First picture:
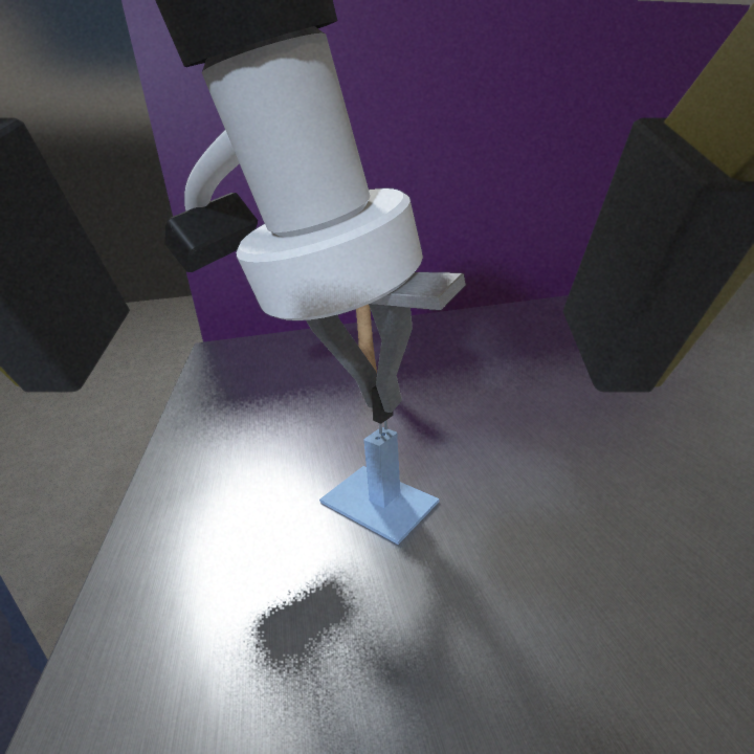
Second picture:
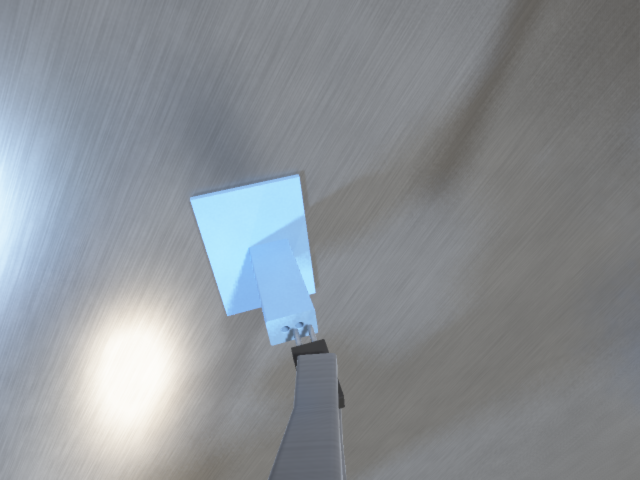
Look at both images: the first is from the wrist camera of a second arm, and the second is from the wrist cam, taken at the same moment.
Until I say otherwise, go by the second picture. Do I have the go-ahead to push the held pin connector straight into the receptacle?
No. Swing the held pin connector's back end 3° towards the camera, pivoting on its leading end. Move the held pin connector 3.1 mm left. Then guide it straight in.
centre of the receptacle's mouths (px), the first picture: (380, 435)
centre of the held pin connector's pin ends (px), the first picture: (383, 431)
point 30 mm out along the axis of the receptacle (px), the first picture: (377, 389)
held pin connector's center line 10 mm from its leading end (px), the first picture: (383, 416)
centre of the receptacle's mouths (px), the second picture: (292, 327)
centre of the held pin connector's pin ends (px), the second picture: (302, 328)
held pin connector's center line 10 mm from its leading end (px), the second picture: (309, 351)
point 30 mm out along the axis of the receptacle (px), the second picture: (315, 401)
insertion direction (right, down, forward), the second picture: [-0.27, -0.55, 0.79]
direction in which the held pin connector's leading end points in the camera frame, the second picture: [-0.26, -0.60, 0.76]
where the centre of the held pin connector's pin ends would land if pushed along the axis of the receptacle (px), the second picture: (301, 324)
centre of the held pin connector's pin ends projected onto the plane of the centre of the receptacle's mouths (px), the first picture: (383, 433)
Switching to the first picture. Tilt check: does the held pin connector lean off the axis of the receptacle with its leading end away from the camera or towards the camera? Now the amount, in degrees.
3° away
